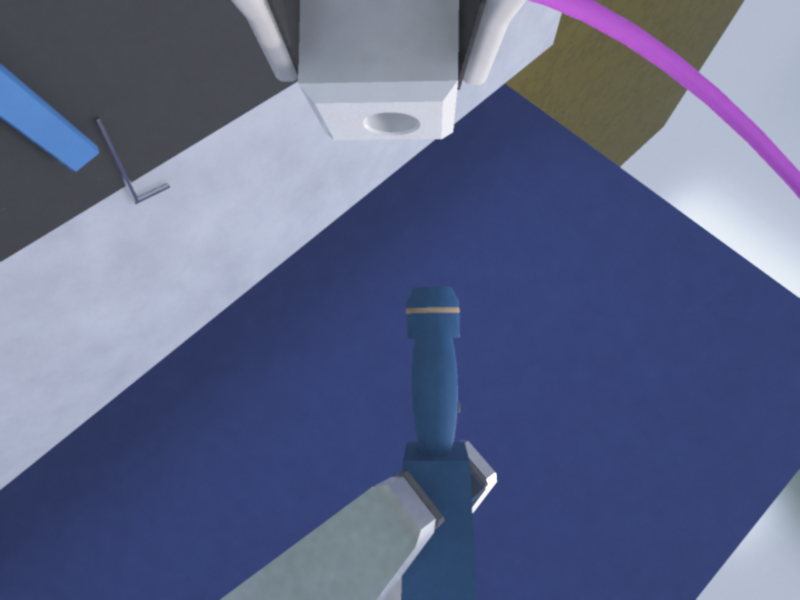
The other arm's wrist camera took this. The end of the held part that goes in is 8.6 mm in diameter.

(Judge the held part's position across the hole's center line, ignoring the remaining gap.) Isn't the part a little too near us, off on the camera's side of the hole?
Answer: Yes
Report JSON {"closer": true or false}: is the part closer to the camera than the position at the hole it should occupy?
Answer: {"closer": true}
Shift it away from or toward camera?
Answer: Away
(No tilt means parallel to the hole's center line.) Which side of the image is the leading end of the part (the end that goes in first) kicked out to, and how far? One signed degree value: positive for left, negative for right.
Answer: 2°
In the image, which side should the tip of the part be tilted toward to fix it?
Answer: Right
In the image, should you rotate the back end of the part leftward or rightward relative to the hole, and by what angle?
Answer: Leftward, 2°
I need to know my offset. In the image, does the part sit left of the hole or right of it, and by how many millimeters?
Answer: Right of it, 7.1 mm
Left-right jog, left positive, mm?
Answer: 7.1 mm
